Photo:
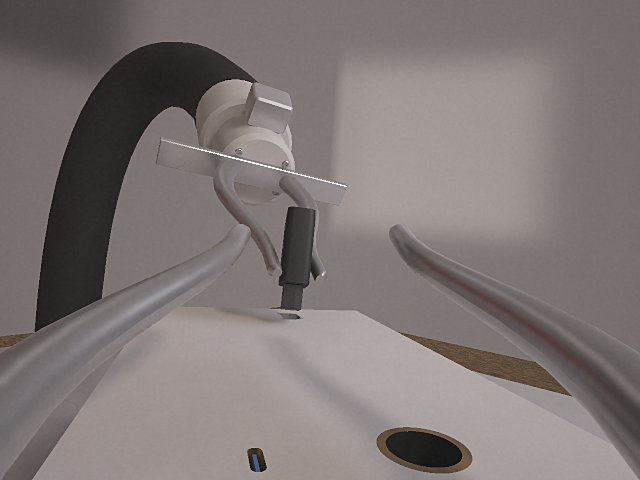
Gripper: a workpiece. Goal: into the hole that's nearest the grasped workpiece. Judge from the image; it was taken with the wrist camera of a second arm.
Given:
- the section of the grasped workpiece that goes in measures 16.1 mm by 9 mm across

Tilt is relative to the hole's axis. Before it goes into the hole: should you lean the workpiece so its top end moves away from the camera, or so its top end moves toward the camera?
toward
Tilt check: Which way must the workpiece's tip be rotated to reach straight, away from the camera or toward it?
The tip must be rotated 12° away from the camera.
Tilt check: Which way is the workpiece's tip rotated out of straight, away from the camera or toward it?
The tip is rotated 12° toward the camera.
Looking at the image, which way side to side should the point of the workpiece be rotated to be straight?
Right
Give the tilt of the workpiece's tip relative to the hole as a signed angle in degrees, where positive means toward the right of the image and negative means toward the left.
-2°
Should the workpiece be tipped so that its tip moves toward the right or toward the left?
Its tip should move toward the right.
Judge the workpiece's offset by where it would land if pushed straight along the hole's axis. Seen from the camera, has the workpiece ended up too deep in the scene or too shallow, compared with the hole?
Too shallow
